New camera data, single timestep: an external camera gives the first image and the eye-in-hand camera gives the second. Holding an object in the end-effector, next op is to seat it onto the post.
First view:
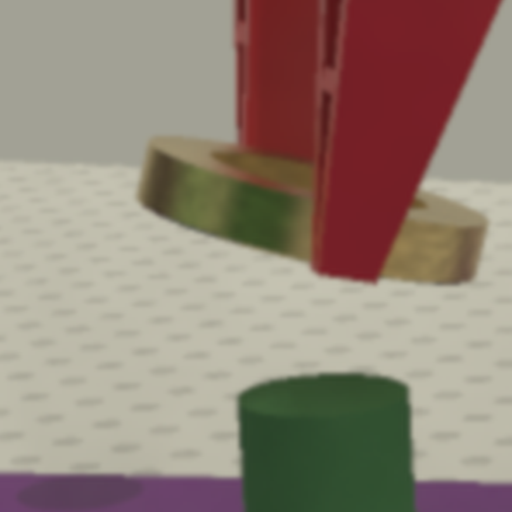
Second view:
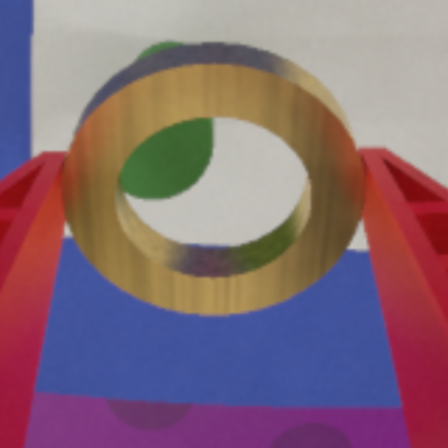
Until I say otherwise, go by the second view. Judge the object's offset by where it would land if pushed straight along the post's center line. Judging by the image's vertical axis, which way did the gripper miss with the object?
Down
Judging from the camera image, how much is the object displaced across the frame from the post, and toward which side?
9 mm toward the right
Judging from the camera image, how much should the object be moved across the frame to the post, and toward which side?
9 mm toward the left
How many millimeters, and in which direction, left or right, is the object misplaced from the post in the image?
9 mm, right
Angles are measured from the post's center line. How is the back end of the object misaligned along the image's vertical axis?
Tilted down
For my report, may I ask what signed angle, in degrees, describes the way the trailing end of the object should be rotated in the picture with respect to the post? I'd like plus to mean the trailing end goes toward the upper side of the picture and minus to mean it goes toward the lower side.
+17°
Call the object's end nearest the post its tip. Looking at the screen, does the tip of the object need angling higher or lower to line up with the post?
Lower
